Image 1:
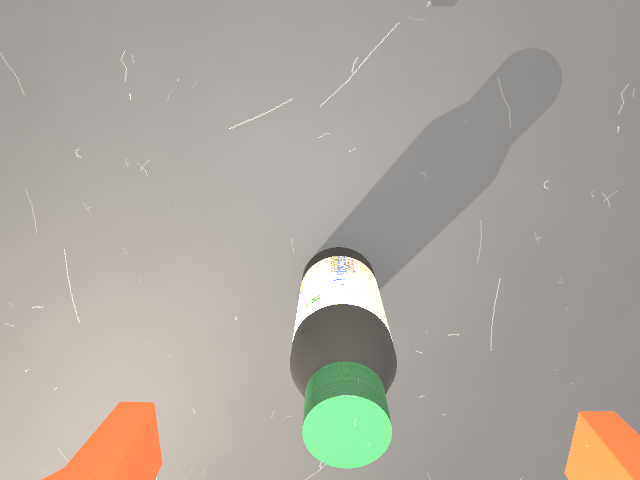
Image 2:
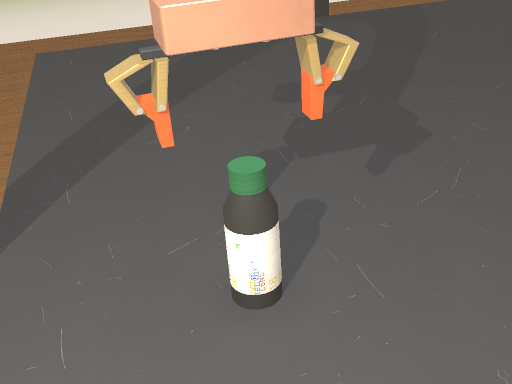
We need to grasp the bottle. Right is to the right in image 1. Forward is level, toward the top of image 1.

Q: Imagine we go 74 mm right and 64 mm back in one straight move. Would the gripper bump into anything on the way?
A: No.
